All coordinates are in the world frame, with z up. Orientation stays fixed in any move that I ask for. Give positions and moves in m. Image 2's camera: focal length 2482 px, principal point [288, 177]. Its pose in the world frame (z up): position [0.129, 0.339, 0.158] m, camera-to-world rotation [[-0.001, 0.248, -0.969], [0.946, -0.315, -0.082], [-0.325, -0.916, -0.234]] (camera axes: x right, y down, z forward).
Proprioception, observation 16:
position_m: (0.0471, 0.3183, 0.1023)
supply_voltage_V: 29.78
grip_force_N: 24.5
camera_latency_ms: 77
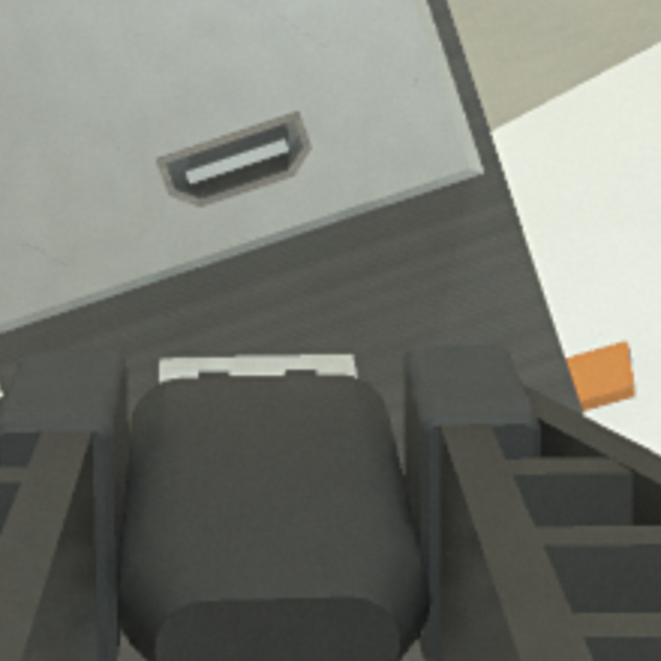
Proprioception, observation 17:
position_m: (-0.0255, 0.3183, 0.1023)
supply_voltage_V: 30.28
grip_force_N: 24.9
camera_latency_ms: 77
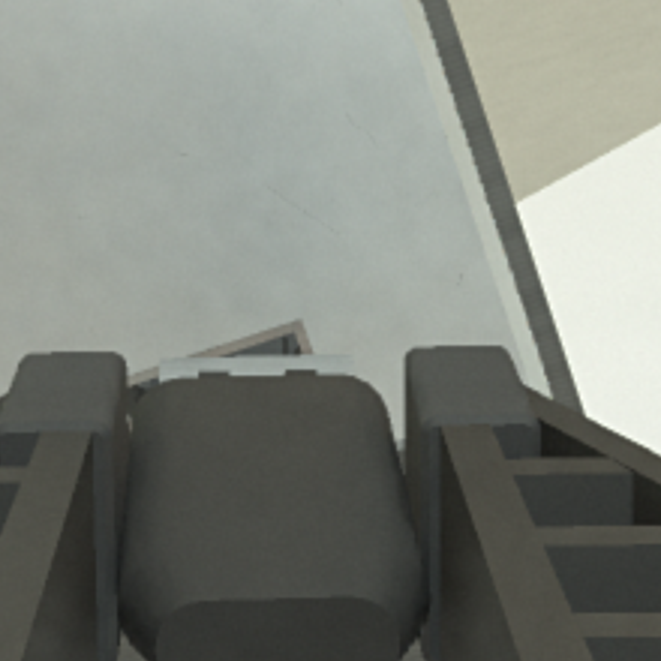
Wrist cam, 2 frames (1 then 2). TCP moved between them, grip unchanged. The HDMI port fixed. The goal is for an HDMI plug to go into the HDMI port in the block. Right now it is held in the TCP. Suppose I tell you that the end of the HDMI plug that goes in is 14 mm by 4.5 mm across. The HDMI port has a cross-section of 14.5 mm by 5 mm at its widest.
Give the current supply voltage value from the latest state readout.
30.28 V
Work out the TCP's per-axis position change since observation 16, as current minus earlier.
(-0.0726, 0.0000, 0.0000)
